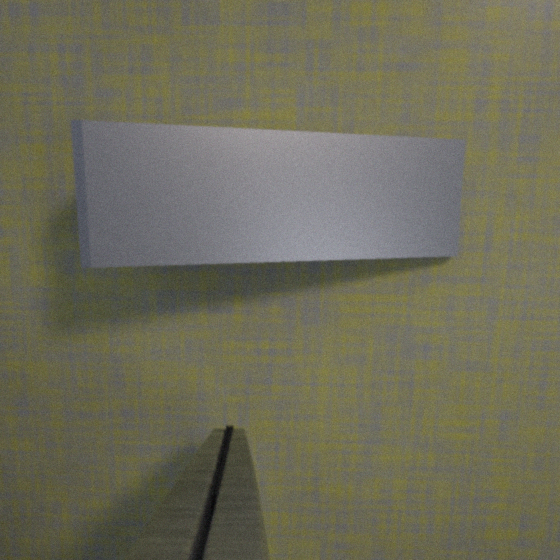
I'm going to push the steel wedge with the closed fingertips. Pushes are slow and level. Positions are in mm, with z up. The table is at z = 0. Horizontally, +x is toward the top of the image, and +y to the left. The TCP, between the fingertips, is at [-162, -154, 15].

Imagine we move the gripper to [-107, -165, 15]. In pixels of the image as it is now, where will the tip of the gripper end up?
[276, 220]

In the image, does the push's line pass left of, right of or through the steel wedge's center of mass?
Right of it

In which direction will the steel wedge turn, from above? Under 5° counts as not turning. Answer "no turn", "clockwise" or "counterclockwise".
counterclockwise
